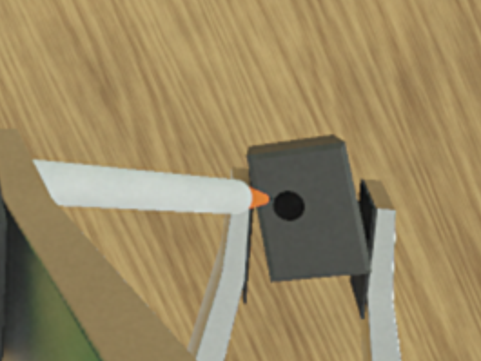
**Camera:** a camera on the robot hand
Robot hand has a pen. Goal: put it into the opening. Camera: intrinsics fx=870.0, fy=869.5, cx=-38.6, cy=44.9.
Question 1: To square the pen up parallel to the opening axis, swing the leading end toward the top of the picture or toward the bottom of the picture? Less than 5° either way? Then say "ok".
Up
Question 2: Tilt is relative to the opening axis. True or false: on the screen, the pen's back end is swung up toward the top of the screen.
True
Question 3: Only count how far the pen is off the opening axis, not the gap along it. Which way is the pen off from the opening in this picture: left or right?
left
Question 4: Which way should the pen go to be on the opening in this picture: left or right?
right
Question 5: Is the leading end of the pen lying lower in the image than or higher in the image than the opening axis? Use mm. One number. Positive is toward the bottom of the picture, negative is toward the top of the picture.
-5
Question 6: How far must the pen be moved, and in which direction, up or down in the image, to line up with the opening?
5 mm down
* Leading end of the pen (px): (272, 199)
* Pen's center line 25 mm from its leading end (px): (221, 195)
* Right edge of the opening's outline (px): (304, 206)
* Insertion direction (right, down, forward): [0.33, 0.05, 0.94]
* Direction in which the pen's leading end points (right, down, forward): [0.72, 0.16, 0.68]
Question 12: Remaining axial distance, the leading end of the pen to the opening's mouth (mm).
Hard to tell from nearly end-on: probably 18 to 46 mm. A look from the side would help.
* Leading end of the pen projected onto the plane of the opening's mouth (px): (271, 188)
